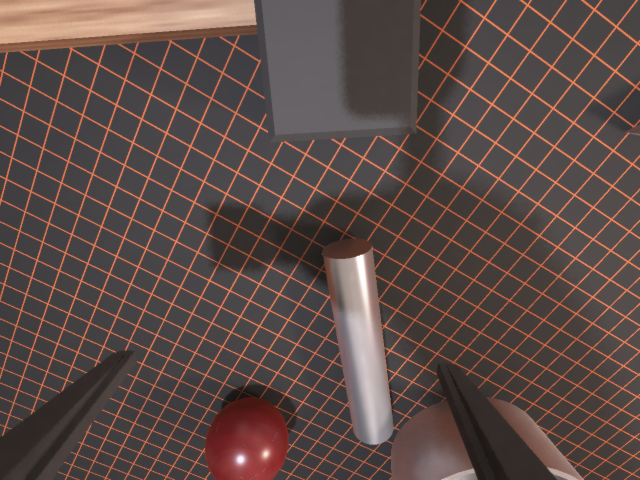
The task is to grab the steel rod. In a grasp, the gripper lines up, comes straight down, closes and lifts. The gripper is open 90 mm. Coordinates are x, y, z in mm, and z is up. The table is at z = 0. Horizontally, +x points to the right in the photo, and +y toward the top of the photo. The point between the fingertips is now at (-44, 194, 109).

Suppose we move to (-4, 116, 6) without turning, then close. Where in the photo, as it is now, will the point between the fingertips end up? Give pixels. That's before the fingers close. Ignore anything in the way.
(369, 351)

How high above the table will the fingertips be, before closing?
6 mm

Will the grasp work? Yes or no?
Yes
